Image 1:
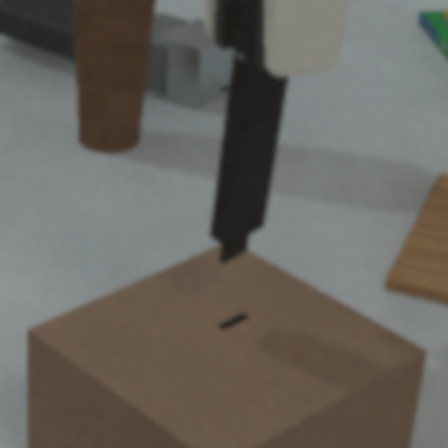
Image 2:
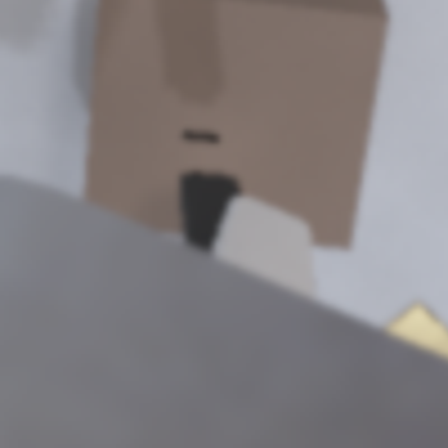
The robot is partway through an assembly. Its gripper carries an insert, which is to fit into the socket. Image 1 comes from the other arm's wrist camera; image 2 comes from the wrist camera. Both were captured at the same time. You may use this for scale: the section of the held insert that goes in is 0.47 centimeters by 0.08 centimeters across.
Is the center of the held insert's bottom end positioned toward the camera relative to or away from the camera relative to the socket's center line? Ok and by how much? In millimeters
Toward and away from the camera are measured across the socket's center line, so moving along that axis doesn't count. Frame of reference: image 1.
toward, 1.0 mm
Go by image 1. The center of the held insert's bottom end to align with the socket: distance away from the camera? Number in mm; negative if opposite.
1.0
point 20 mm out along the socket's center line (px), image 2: (193, 204)
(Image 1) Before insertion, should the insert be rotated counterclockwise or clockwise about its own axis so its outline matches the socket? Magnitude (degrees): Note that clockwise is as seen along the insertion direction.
Can't tell exactly from this view: probably between 4° clockwise and 29° counterclockwise. A closer look or another angle would help.
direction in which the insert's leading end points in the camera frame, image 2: [-0.18, -0.24, 0.95]
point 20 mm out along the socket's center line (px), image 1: (244, 199)
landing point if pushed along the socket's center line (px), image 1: (226, 324)
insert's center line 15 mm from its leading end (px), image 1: (245, 170)
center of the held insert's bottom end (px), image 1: (233, 256)
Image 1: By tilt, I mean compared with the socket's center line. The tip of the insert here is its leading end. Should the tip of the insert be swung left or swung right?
It should be swung right.
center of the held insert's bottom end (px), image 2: (206, 174)
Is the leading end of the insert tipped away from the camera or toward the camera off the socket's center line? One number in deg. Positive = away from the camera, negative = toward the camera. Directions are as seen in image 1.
9
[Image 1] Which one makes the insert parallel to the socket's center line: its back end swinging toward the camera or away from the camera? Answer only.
away
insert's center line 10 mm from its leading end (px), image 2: (211, 201)
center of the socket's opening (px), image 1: (233, 321)
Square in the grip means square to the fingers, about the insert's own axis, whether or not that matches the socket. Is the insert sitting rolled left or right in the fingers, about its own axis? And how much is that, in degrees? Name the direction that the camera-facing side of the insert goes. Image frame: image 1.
Can't tell exactly from this view: somewhere between 1° right and 35° right. A closer look or another angle would help.
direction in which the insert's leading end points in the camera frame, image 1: [-0.02, 0.78, 0.62]
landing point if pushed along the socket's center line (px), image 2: (210, 137)
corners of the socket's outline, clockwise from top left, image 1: (216, 325), (242, 313), (249, 317), (223, 330)
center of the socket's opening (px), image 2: (201, 136)
